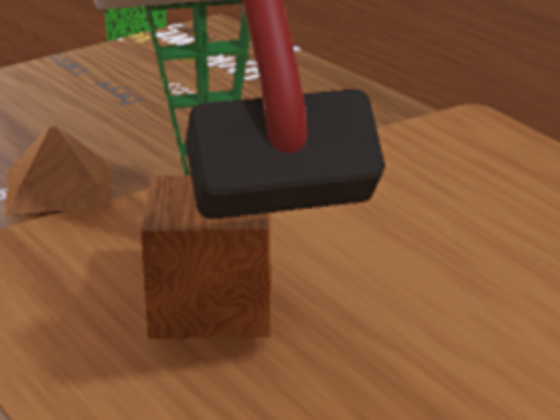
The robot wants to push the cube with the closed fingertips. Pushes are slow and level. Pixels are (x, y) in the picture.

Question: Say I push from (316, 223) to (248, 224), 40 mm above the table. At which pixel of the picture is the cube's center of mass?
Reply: (209, 255)

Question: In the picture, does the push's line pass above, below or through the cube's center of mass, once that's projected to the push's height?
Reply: Through it

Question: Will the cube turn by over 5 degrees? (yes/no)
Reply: no
